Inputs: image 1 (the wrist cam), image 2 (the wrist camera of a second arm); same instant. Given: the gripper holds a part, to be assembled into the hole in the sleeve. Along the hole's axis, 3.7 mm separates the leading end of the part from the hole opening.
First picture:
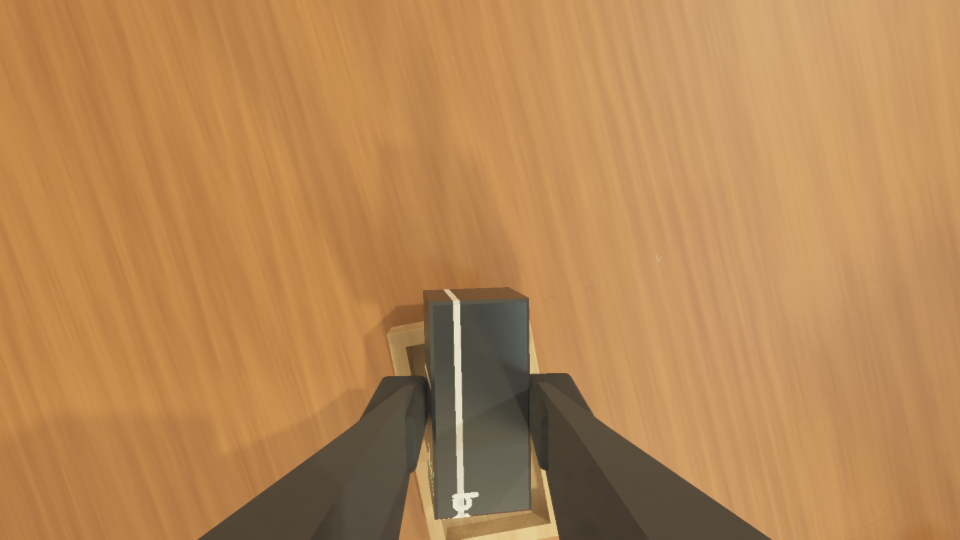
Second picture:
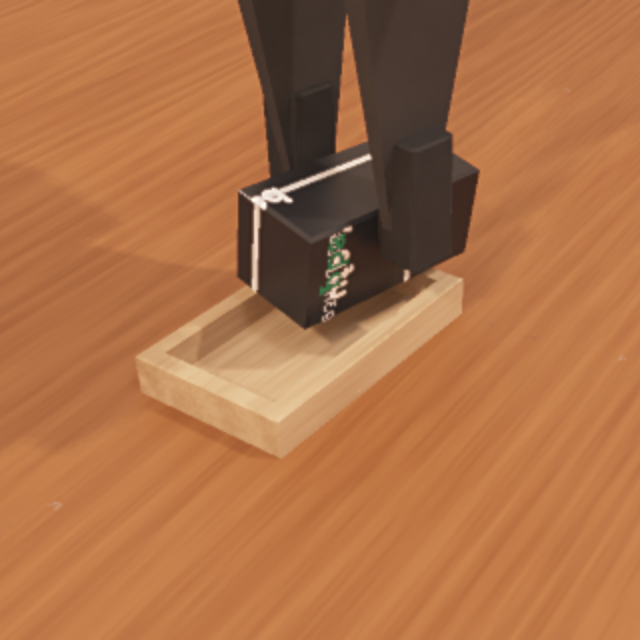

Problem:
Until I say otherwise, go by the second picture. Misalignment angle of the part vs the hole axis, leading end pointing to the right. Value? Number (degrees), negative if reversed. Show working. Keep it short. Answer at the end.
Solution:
Leading end at [354, 266]
20 mm back along its center line: [363, 186]
If it were straight, that would be at [351, 181]
The difference has a component of 11.4 px to the right
At about 4.88 px/mm, that's 11.4 / 4.88 = 2.3 mm
Its back end leans asin(2.3 / 20) = 7° that way, so its leading end points to the left
Answer: -7

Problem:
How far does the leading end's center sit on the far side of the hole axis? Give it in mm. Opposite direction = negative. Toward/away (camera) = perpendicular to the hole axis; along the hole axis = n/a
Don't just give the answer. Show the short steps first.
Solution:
The second picture: leading end at [354, 266], hole at [307, 314]
The first picture: leading end at [467, 381], hole at [479, 436]
Let g be the gap along the axis, d the offset away from the second picture's camera, and s the offset to the right in the second picture
s ≈ 10.6 mm
In the second picture it looks 9.8 mm out along the axis: 0.84 g + 0.54 d - 0.01 s = 9.8
In the first picture it looks -13.6 mm out along the axis: 0.39 g - 0.6 d - 0.7 s = -13.6
Solving: g = 3.6 mm, d = 12.7 mm
Answer: 12.7

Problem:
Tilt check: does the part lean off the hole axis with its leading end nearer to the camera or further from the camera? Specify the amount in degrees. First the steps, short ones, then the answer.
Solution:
Leading end at [354, 266]
20 mm back along its center line: [363, 186]
If it were straight, that would be at [351, 181]
The difference has a component of 4.5 px nearer to the camera
At about 2.24 px/mm, that's 4.5 / 2.24 = 2.0 mm
Its back end leans asin(2.0 / 20) = 6° that way, so its leading end points further from the camera
Answer: further, 6°

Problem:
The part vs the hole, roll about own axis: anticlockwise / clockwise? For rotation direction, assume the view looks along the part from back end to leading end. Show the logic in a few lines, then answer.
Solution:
Across its leading end, its midline runs from [324, 244] to [386, 289]
Matched to the hole, that would run from [318, 247] to [391, 286]
So it's rolled about 10° clockwise
Answer: clockwise
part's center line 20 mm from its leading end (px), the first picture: [480, 406]
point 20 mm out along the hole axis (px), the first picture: [480, 473]
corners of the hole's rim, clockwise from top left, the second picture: [164, 352], [334, 242], [437, 280], [275, 402]
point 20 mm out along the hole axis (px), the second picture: [301, 229]
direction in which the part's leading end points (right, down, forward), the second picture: [-0.15, 0.69, 0.71]
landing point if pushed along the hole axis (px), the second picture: [355, 281]
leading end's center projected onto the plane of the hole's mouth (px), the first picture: [467, 376]
